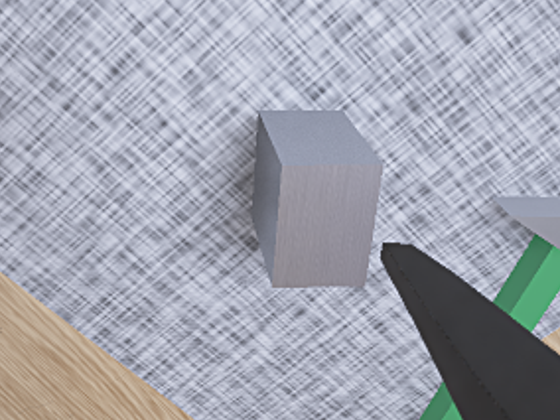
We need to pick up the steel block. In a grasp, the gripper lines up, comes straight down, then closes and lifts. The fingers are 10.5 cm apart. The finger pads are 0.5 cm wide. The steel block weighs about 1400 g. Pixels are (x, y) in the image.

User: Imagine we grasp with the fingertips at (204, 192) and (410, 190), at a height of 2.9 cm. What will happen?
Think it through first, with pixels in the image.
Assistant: Way in: clear.
The fingers overlap it by 3.4 cm from their tips.
Width at the pads: 4.4 cm
Once gripped, the pads press on it head-on.
Weight: about 1400 g
Center of mass: (309, 194), 0.1 cm horizontally from the middle of where it's gripped
The pads can hold that.
Answer: It's held firmly, and lifts cleanly.
